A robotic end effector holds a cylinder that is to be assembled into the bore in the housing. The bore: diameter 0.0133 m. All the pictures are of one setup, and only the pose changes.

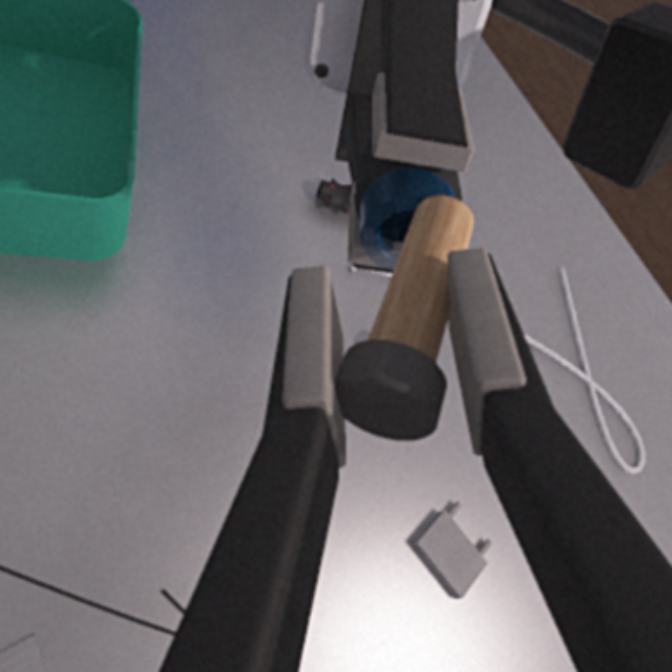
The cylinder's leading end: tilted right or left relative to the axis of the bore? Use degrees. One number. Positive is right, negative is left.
17

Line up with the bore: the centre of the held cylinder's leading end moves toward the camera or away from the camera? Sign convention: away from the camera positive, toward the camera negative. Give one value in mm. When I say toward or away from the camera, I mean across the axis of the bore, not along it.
5.6
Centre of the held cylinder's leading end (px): (444, 219)

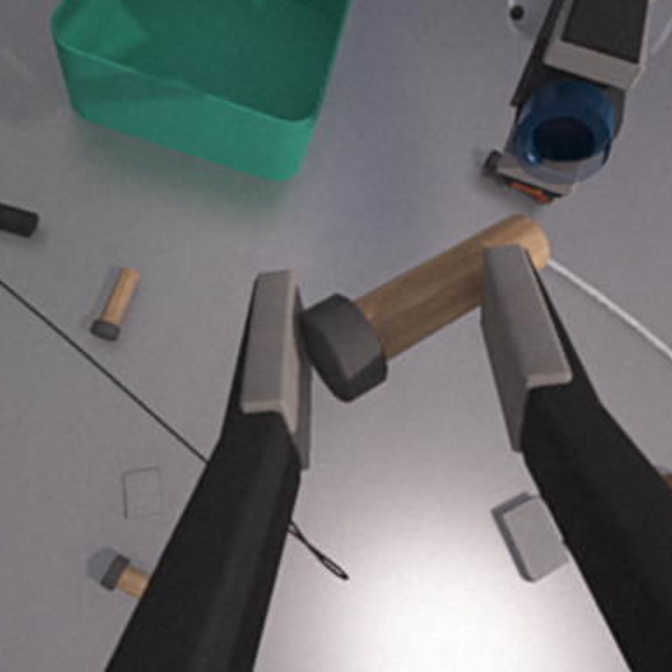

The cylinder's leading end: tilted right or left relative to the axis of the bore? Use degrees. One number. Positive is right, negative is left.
35

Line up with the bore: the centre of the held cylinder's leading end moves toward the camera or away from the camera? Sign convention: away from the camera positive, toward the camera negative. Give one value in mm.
-0.2
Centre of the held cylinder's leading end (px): (524, 242)
